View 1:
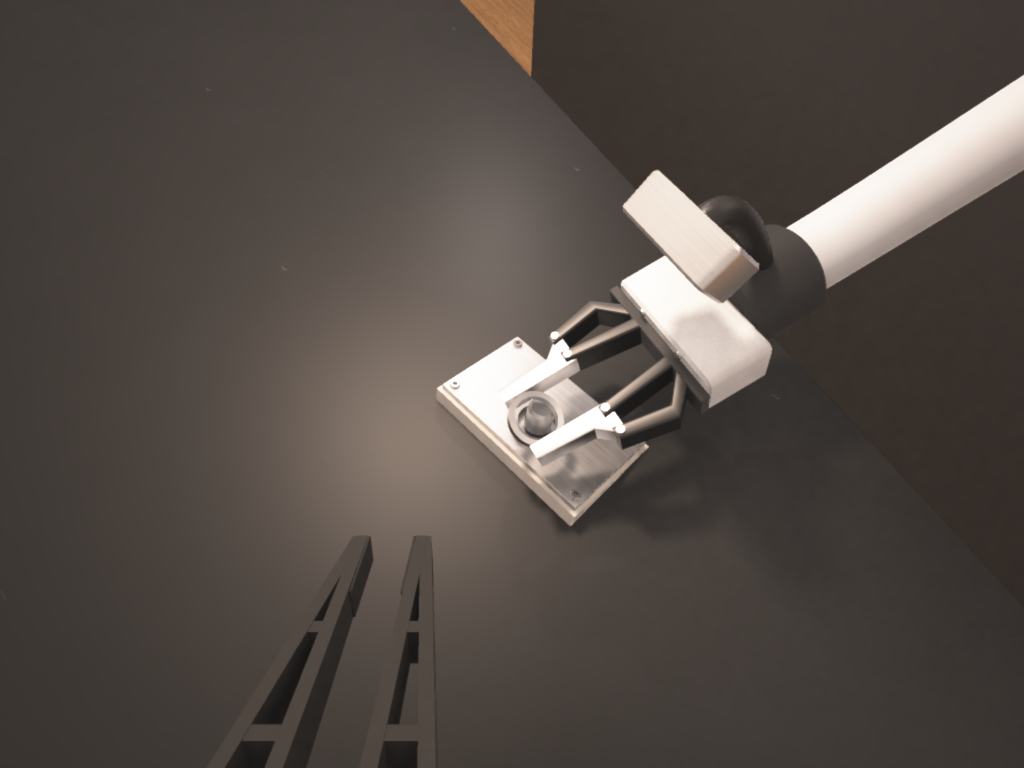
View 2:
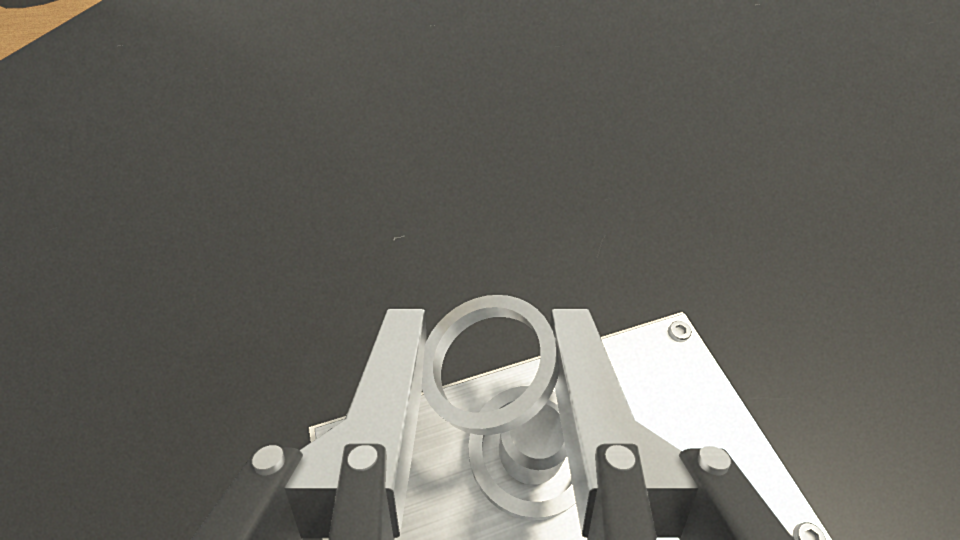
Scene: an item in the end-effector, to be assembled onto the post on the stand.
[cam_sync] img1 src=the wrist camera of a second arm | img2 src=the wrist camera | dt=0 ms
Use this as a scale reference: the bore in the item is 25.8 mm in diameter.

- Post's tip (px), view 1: (542, 407)
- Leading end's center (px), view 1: (534, 420)
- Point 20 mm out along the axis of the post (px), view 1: (549, 386)
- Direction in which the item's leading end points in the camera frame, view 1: [-0.27, 0.35, 0.89]
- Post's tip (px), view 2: (537, 429)
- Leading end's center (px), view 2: (491, 365)
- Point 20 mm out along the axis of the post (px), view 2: (547, 398)
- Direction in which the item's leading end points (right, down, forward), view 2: [0.32, 0.55, 0.77]
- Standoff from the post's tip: 6.7 mm
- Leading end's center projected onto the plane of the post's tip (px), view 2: (491, 376)
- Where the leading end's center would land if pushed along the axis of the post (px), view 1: (532, 427)

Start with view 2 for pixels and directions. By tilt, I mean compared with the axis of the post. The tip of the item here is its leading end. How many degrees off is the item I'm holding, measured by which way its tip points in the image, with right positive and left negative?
18°

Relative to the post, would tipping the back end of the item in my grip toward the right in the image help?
Yes

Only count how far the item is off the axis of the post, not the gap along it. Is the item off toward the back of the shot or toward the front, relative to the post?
Toward the back

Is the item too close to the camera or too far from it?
Too far
